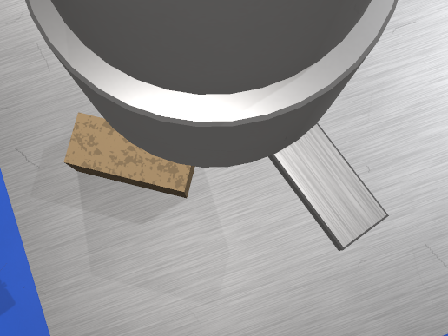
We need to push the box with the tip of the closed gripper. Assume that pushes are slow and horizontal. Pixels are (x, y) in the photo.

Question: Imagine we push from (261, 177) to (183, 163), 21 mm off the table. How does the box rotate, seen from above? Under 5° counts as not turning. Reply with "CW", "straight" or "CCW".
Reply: straight
